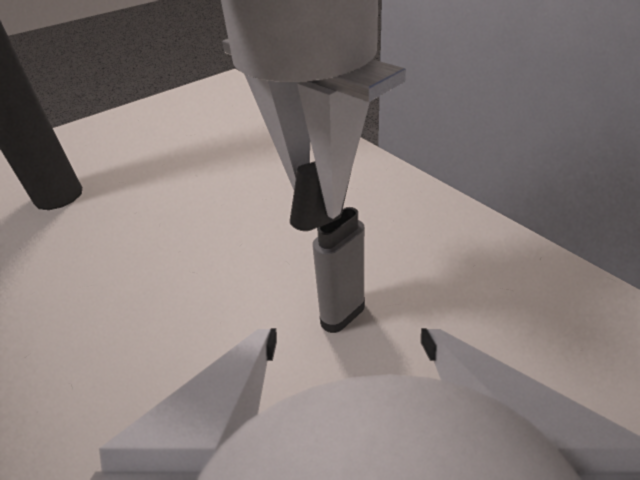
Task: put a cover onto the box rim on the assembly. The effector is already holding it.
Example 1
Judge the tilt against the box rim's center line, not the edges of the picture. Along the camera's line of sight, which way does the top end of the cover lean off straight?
Away from the camera
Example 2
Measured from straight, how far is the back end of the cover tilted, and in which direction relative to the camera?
6°, away from the camera
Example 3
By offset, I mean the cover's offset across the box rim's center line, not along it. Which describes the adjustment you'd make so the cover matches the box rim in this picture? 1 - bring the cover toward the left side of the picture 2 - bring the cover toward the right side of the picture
2
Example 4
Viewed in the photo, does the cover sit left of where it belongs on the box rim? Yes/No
Yes
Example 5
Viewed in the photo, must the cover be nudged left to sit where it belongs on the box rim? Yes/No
No
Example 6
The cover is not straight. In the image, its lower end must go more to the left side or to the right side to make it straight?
right
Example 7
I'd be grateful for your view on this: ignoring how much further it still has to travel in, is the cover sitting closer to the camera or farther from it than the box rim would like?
closer
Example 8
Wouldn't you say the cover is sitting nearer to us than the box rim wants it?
Yes
